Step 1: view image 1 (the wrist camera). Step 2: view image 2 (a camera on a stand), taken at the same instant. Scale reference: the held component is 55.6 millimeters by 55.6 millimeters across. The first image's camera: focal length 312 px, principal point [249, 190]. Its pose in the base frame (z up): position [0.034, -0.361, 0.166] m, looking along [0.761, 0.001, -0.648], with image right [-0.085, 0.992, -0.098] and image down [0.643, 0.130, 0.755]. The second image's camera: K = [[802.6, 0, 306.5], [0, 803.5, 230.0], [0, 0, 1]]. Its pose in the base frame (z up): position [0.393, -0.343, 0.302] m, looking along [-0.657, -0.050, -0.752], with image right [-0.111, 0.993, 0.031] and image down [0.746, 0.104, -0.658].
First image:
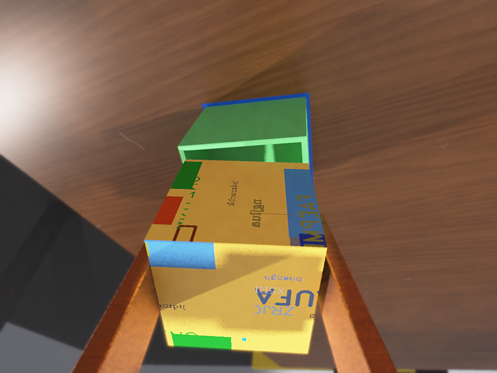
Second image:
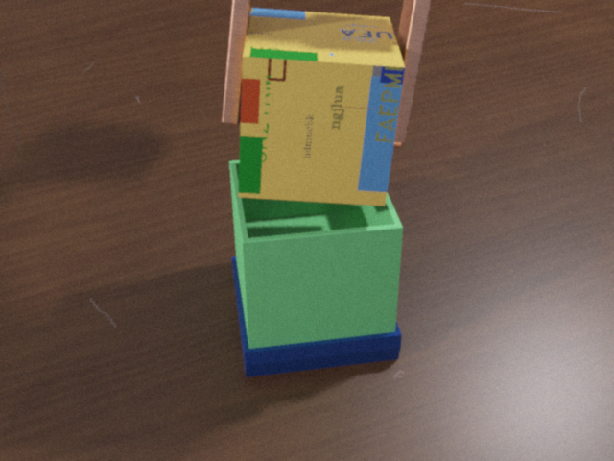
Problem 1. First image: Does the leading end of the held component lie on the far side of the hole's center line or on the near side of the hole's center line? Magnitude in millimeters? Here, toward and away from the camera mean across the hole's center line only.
Far side, 0.8 mm
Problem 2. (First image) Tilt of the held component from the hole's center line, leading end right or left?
Left
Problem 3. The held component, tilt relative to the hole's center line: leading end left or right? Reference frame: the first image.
Left
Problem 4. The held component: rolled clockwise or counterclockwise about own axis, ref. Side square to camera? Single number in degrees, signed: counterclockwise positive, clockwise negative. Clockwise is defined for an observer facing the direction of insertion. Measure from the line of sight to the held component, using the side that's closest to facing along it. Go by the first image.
5
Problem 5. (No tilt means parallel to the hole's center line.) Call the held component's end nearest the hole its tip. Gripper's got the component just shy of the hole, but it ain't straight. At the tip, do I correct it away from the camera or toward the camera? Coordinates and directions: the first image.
Toward
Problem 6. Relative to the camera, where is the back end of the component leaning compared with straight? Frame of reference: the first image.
Toward the camera
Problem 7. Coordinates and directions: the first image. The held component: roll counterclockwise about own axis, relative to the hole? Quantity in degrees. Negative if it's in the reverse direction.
-9
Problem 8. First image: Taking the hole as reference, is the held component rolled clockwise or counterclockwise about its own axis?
Clockwise
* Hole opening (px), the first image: [249, 195]
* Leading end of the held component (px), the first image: [246, 210]
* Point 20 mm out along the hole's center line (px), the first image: [243, 220]
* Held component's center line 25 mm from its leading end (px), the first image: [242, 244]
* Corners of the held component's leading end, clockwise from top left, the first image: [185, 159], [308, 162], [297, 254], [196, 249]
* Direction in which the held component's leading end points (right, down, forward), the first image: [0.06, -0.53, 0.84]
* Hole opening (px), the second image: [310, 191]
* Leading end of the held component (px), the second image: [310, 168]
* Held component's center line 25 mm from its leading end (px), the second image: [315, 111]
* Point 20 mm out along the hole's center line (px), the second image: [310, 149]
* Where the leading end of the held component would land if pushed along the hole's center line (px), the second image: [311, 192]
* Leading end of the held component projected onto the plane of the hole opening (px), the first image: [249, 196]
